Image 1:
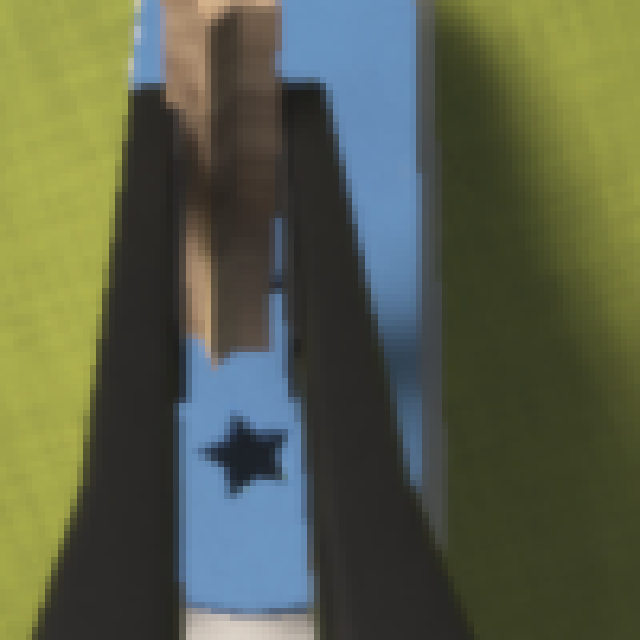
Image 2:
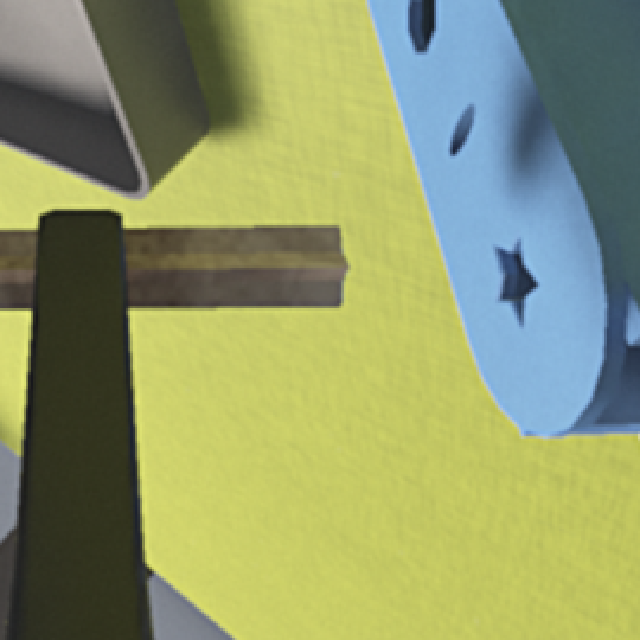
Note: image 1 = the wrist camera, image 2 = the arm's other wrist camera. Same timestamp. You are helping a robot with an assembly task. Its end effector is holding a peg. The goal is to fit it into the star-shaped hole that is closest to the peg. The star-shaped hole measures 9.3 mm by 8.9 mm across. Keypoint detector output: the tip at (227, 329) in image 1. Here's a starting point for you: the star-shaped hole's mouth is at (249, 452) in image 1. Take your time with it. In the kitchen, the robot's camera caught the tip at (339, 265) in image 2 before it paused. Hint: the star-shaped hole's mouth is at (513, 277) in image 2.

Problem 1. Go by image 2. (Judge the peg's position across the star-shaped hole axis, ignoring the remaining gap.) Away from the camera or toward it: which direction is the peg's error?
Away from the camera.
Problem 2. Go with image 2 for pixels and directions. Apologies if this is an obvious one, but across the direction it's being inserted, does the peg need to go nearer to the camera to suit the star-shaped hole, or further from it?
nearer
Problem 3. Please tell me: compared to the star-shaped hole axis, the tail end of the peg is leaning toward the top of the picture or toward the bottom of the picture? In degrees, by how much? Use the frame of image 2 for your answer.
Up, 2 degrees
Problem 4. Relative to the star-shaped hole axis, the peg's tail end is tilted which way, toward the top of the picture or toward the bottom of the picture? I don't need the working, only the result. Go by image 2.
Up
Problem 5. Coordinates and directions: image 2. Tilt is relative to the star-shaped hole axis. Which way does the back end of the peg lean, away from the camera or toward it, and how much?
Toward the camera, 2 degrees.
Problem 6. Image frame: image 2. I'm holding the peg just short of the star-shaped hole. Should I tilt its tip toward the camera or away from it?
Toward the camera.
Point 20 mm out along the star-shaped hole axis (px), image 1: (239, 340)
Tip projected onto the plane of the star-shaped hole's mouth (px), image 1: (236, 424)
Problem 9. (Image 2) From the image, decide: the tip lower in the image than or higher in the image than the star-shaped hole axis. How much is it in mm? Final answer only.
Higher, 2.0 mm
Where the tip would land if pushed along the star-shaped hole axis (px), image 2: (499, 259)
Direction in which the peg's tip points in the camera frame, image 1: [0.02, 0.62, 0.79]
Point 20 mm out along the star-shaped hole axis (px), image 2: (317, 285)
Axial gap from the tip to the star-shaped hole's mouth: 17.0 mm
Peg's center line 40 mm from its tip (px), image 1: (226, 33)
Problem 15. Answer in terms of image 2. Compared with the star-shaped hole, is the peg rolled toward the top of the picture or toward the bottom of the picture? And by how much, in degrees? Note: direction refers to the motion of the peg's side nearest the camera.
Up, 5 degrees
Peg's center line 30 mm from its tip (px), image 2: (61, 268)
